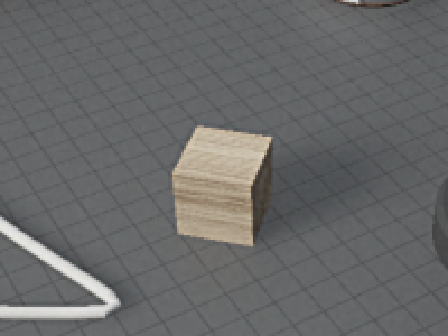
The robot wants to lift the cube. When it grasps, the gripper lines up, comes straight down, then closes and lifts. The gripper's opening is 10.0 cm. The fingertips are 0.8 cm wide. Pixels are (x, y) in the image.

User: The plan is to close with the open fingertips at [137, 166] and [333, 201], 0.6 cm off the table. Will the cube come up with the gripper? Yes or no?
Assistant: Yes
